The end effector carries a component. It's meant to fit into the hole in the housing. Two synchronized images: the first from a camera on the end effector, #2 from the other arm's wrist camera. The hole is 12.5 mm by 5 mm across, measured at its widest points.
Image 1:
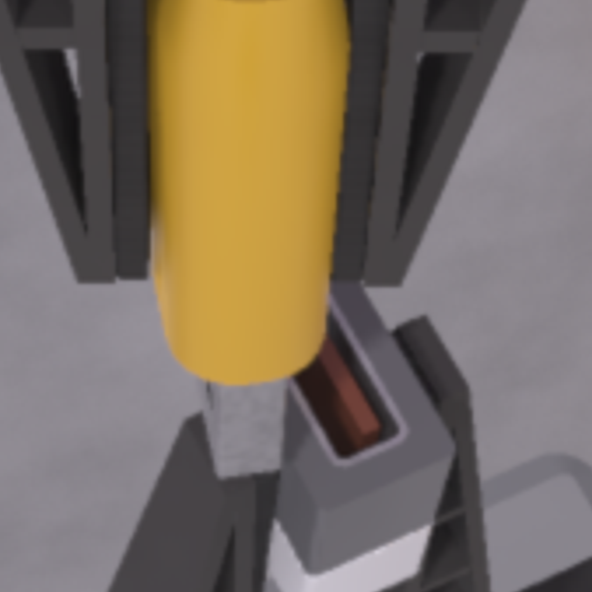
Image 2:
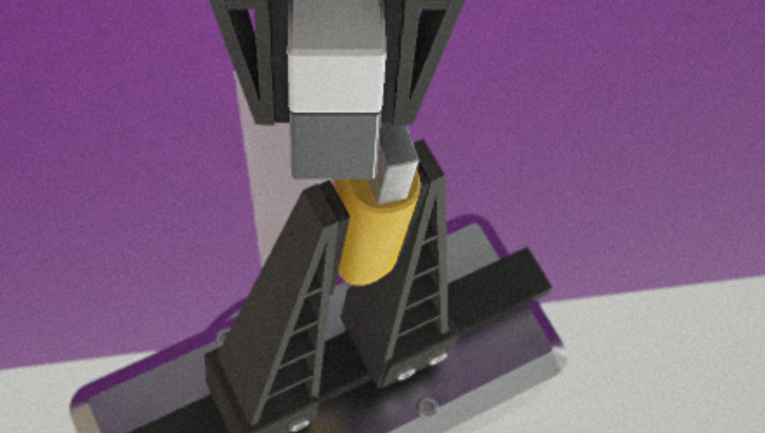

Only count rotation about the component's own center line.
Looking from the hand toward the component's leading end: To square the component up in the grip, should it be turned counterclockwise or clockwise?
Clockwise
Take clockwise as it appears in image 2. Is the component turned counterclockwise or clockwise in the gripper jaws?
Clockwise
